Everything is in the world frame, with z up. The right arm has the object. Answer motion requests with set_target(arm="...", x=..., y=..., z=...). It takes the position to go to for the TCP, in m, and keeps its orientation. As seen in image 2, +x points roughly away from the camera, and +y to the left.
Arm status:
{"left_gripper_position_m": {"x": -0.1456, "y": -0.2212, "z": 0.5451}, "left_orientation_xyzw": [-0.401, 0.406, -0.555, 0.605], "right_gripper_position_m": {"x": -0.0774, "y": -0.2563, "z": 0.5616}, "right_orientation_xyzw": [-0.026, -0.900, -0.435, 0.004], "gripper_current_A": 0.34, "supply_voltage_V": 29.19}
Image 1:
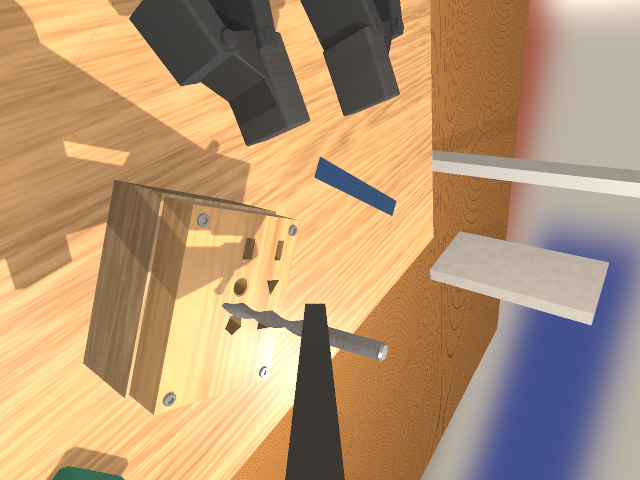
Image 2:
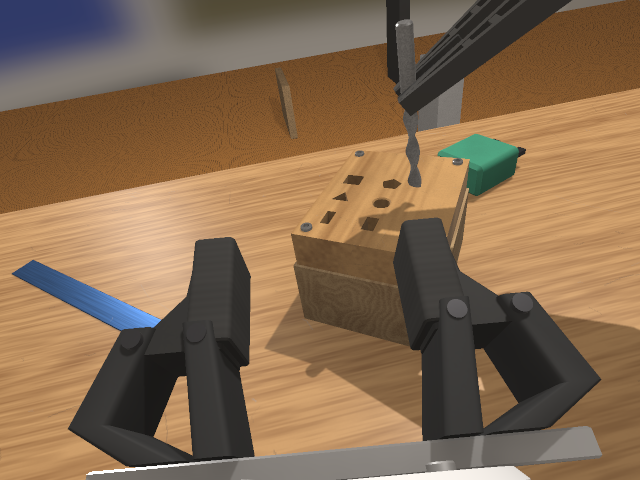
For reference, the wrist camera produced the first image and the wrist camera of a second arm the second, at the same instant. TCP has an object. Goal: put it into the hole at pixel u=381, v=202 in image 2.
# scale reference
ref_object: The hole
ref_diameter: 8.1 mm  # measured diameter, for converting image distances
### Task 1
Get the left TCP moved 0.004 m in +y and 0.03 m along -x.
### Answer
set_target(arm="left", x=-0.1756, y=-0.2172, z=0.5451)
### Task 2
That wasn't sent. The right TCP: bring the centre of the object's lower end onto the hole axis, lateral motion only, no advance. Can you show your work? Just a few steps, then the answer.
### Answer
Now at {"x": -0.0774, "y": -0.2563, "z": 0.5616}
Move by {"x": 0.0012, "y": 0.0156, "z": 0.0000}
x: -0.0774 + 0.0012 = -0.0762
y: -0.2563 + 0.0156 = -0.2407
z: 0.5616 + 0.0000 = 0.5616
Answer: set_target(arm="right", x=-0.0762, y=-0.2407, z=0.5616)
